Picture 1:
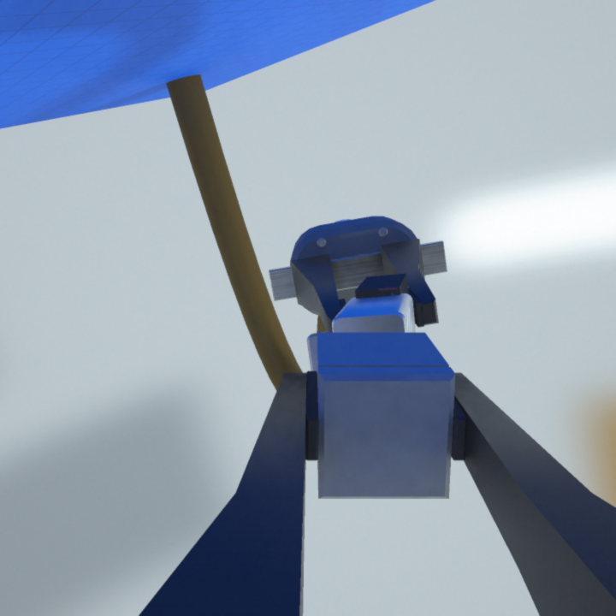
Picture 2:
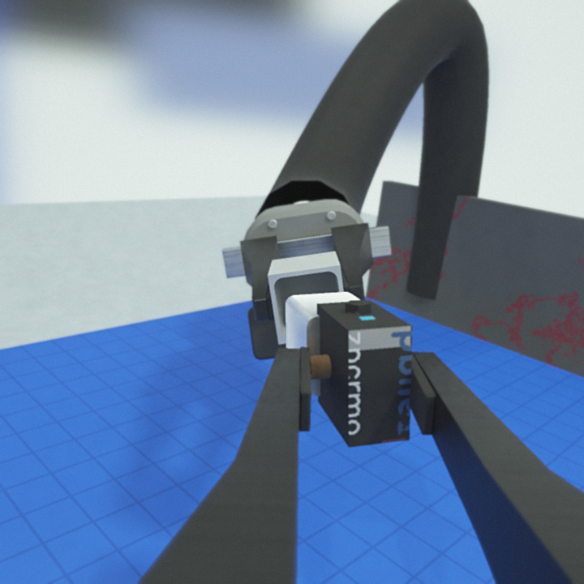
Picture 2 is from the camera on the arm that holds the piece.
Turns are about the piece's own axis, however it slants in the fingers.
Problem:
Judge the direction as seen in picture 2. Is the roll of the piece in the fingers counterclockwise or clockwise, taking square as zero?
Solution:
counterclockwise
